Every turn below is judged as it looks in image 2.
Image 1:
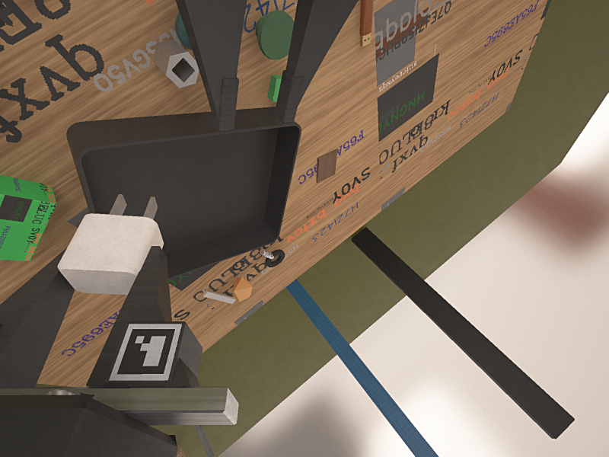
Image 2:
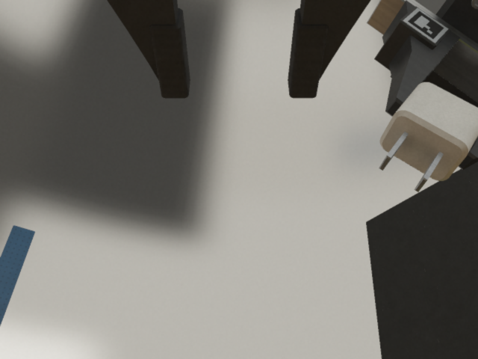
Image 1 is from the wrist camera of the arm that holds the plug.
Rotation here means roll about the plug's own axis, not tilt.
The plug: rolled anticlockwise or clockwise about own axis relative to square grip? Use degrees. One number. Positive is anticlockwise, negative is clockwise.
8.1

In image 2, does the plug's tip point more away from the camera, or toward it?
toward

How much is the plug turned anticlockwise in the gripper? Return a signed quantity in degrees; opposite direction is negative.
8.1
